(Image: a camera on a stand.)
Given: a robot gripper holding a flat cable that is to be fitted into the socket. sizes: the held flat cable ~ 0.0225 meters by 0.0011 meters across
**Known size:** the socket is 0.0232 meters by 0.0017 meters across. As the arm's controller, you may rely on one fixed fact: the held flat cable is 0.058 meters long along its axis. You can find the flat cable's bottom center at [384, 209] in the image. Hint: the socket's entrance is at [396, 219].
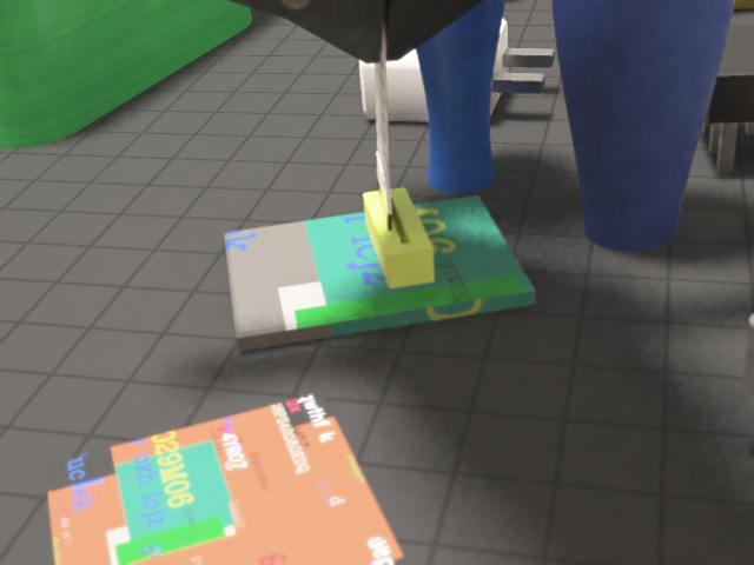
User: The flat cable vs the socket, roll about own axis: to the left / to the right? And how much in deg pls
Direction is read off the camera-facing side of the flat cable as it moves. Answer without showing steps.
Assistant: left, 4°

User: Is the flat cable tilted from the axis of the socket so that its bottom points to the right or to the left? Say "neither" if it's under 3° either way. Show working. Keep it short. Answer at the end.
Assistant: Bottom at [384, 209]
30 mm back along its center line: [380, 85]
If it were straight, that would be at [375, 87]
The difference has a component of 5.7 px to the right
At about 4.55 px/mm, that's 5.7 / 4.55 = 1.3 mm
Its top leans asin(1.3 / 30) = 2° that way, so its bottom points to the left
So: neither

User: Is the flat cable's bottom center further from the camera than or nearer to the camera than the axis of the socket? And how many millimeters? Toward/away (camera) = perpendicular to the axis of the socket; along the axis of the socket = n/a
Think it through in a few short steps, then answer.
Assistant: Bottom at [384, 209], socket at [396, 219]
Gap along the axis ≈ 0.5 mm
Pushed straight in, it lands at [384, 211]
Its miss has a component of 9.3 px further from the camera
Scale that way ≈ 1.98 px/mm
Offset = 9.3 / 1.98 = 4.7 mm
So: further, 4.7 mm
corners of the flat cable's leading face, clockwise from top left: [377, 190], [382, 189], [392, 230], [387, 230]
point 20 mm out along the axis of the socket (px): [390, 139]
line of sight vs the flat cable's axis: 65°
